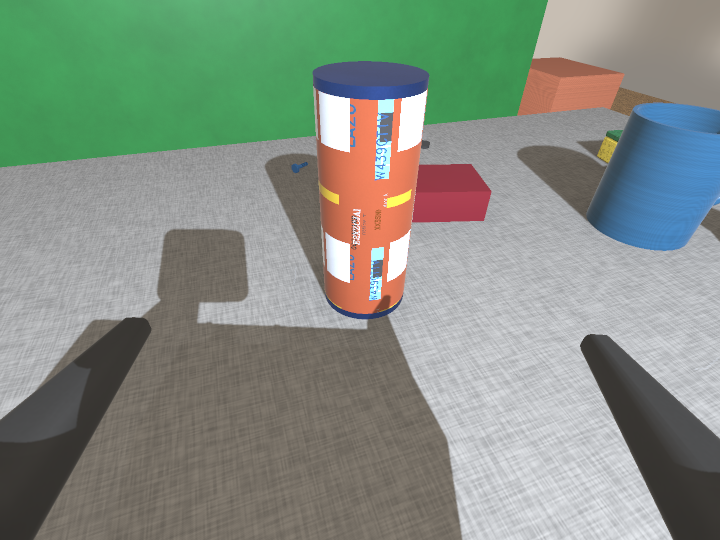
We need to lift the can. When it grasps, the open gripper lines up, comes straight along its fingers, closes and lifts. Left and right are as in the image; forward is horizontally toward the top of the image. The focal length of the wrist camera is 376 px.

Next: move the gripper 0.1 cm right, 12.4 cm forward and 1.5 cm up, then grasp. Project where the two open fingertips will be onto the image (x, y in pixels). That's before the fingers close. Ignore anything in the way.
(255, 110) and (476, 116)

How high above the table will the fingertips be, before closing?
11.7 cm

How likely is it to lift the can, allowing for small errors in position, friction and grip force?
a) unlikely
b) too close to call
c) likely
c
